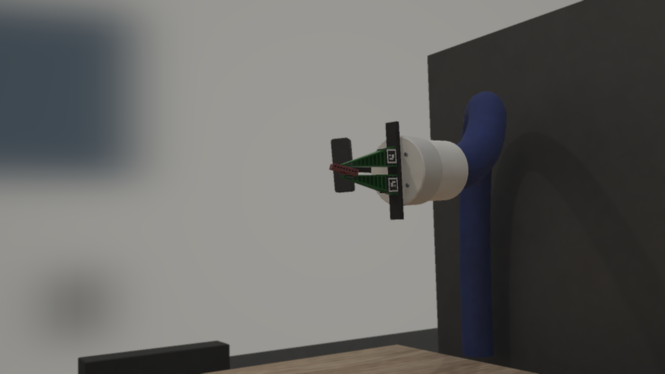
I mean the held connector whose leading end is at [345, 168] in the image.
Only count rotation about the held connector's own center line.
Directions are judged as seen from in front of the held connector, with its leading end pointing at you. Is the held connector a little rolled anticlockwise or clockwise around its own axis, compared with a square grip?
clockwise

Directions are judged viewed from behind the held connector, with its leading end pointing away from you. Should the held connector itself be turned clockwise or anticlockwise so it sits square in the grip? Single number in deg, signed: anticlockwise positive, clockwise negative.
-17.4

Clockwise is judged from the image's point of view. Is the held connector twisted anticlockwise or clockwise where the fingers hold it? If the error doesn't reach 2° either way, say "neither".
clockwise

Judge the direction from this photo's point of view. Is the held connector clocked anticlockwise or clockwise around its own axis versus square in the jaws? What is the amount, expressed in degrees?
clockwise, 17.4°
